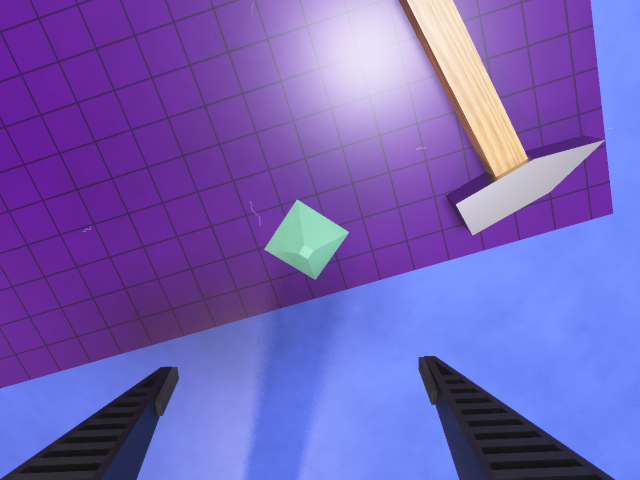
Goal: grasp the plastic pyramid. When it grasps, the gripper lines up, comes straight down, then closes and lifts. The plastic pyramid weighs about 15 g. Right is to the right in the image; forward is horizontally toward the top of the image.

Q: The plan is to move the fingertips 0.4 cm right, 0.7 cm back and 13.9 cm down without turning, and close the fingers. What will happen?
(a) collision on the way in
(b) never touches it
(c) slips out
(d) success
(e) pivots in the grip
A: c

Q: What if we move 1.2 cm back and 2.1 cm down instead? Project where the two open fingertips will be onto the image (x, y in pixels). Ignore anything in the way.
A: [194, 366] and [407, 357]

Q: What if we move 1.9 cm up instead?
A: [164, 402] and [429, 391]
